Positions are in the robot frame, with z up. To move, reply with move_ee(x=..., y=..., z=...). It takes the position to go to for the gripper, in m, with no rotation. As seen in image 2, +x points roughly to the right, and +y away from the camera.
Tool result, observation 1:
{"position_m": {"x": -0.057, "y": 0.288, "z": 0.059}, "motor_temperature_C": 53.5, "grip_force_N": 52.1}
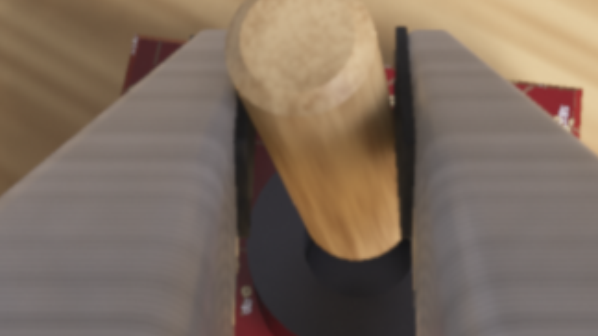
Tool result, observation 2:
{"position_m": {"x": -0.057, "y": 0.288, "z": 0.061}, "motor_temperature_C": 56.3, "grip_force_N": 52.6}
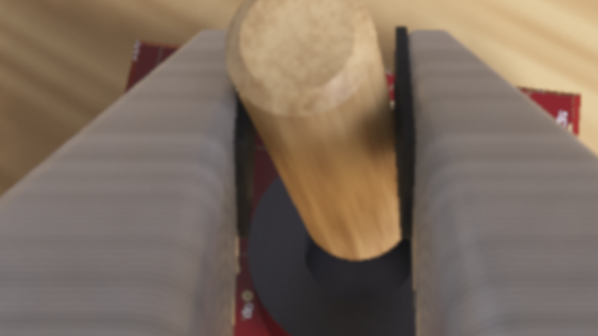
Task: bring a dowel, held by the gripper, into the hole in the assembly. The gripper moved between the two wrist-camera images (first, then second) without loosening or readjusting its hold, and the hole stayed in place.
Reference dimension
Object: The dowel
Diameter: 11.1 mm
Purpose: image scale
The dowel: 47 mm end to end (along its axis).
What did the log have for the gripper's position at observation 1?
{"x": -0.057, "y": 0.288, "z": 0.059}

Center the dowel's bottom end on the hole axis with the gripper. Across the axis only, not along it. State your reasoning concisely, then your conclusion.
Now at {"x": -0.057, "y": 0.288, "z": 0.061}
Move by {"x": 0.000, "y": -0.001, "z": 0.000}
x: -0.057 + 0.000 = -0.057
y: 0.288 - 0.001 = 0.287
z: 0.061 + 0.000 = 0.061
Final answer: move_ee(x=-0.057, y=0.287, z=0.061)

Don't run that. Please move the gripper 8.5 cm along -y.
move_ee(x=-0.057, y=0.203, z=0.061)
